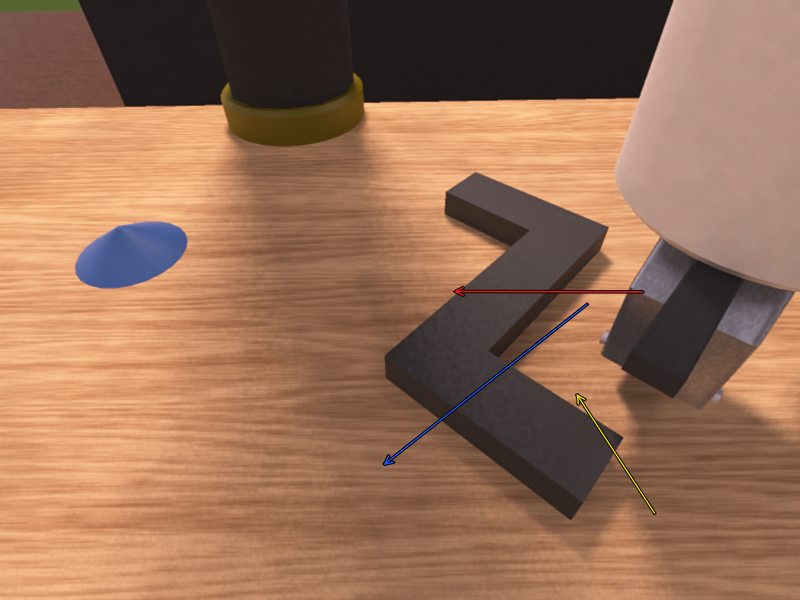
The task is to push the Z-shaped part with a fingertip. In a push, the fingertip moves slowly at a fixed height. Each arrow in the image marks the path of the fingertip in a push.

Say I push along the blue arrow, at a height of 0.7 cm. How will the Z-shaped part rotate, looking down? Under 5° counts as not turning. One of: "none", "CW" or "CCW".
CW
